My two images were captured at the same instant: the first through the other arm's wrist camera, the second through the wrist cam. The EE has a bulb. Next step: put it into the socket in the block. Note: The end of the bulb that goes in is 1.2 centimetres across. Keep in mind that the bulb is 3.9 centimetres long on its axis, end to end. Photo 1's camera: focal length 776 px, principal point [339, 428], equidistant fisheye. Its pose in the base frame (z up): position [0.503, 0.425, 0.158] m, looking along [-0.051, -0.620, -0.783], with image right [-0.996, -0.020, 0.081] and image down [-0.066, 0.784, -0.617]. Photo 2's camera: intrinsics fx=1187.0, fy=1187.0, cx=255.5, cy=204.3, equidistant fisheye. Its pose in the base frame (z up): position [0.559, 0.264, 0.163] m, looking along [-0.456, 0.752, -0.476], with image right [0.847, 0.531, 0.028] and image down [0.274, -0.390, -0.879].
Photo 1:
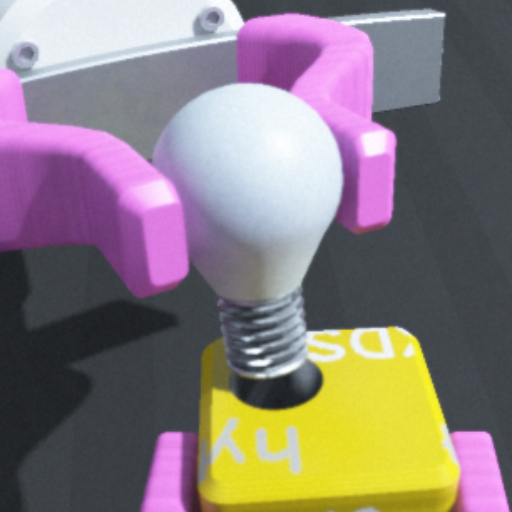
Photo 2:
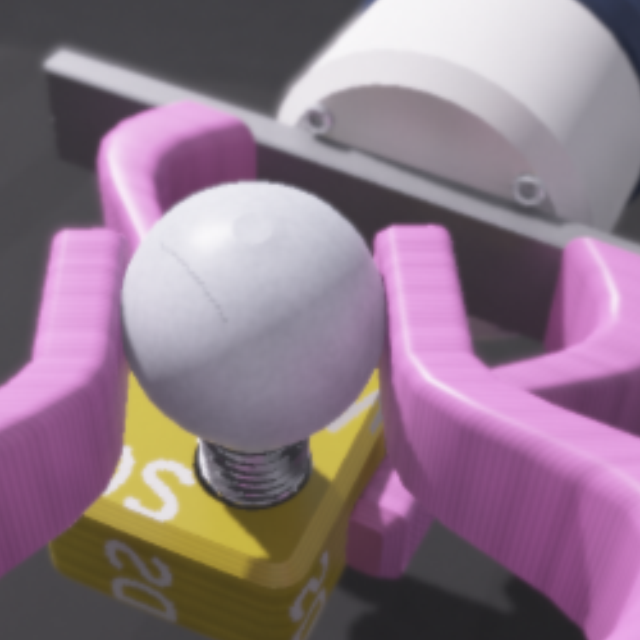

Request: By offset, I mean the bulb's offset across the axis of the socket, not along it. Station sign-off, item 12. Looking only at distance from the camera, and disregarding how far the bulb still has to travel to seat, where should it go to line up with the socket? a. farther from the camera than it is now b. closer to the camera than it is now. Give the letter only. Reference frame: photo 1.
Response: b
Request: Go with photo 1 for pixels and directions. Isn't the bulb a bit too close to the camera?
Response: No
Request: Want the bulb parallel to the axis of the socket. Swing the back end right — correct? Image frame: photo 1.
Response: Yes
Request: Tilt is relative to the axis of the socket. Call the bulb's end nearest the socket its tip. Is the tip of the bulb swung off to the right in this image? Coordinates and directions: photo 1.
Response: Yes.
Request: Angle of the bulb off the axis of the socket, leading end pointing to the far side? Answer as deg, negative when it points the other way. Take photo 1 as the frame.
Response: -7
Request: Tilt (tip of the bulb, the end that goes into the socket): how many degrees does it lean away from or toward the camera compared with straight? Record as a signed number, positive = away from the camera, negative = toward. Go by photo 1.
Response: -7°
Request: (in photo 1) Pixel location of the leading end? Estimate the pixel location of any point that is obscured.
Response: [267, 359]
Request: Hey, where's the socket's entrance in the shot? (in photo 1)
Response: [276, 379]
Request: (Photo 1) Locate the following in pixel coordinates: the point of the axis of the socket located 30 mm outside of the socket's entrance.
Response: [268, 185]
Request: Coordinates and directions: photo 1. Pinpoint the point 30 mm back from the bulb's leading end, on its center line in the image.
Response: [243, 153]
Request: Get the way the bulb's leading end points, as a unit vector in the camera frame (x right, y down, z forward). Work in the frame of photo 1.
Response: [0.06, 0.82, 0.57]
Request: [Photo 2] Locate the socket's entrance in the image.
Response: [252, 461]
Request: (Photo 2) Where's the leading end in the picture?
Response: [254, 461]
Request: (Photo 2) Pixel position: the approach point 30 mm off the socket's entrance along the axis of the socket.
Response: [250, 264]
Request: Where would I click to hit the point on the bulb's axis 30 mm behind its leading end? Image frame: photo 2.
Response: [252, 293]
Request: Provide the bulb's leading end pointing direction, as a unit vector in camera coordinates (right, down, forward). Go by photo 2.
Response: [0.00, 0.68, 0.74]
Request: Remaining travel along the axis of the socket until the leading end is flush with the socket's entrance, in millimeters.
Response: 3 mm
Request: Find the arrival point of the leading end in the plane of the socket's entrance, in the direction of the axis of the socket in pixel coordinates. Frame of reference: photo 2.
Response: [254, 475]
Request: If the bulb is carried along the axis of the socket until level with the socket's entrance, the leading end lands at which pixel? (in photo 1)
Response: [268, 373]
